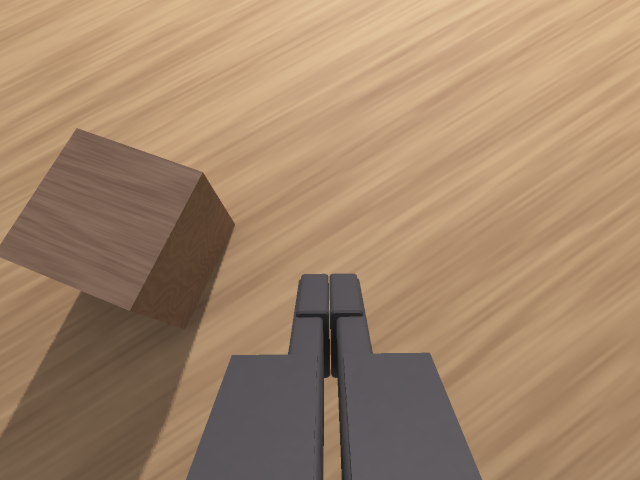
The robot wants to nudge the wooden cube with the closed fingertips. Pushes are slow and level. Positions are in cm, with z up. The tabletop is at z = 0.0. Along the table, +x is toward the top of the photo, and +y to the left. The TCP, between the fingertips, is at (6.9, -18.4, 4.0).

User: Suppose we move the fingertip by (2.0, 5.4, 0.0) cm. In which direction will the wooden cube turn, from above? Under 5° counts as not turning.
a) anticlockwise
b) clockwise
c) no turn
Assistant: c
